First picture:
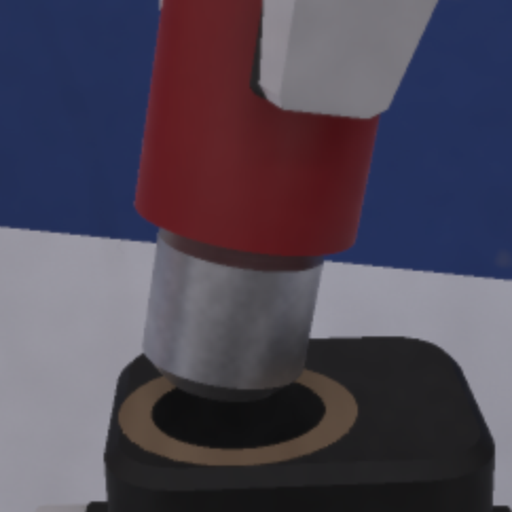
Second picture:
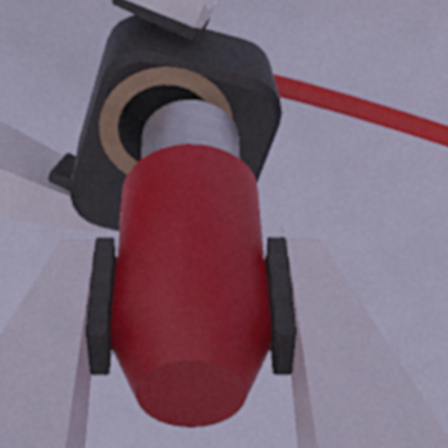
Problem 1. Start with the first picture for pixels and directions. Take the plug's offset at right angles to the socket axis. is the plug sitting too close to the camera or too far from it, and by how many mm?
too far from the camera, 3 mm
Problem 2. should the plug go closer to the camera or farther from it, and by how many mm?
closer to the camera, 3 mm
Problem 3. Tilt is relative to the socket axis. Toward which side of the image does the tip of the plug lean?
Left
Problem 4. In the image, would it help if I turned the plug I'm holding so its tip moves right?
Yes
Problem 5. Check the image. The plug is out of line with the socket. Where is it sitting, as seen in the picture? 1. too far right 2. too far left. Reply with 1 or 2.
2
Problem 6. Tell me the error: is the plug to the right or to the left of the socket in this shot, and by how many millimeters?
To the left, 2 millimeters
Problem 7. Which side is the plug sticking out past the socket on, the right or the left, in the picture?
left
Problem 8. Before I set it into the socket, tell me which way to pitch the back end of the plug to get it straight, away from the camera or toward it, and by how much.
Toward the camera by 2°
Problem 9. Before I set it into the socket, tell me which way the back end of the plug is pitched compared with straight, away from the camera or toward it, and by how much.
Away from the camera by 2°
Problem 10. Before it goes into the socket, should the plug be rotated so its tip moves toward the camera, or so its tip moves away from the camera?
It should be rotated so its tip moves away from the camera.
